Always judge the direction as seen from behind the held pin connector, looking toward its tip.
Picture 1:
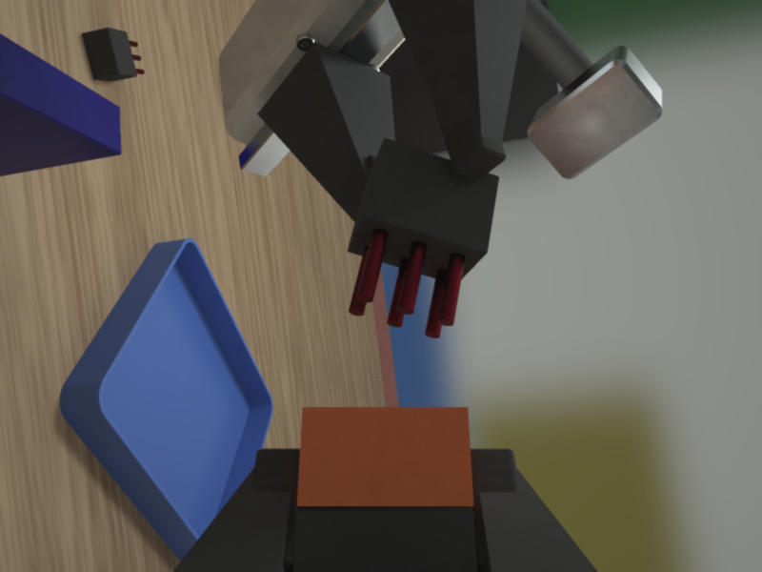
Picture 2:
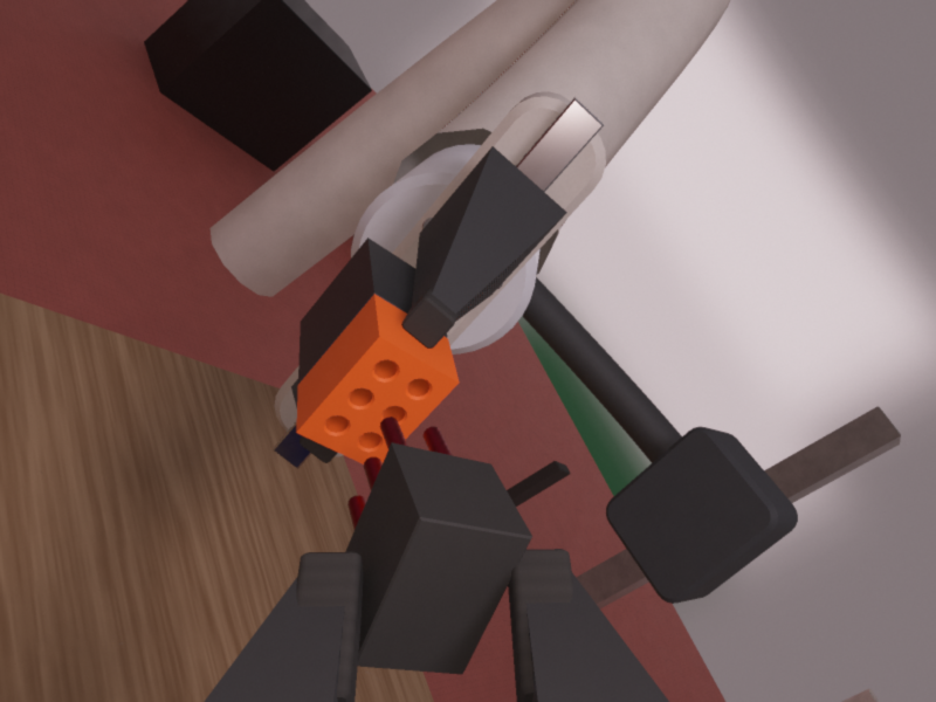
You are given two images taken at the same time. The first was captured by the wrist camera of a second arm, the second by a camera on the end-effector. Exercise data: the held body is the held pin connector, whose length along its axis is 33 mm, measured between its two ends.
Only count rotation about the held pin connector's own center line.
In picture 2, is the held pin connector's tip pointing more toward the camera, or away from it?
Away
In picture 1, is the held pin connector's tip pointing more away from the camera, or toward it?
Toward
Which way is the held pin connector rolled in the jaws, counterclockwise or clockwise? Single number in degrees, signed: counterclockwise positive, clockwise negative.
-22.5
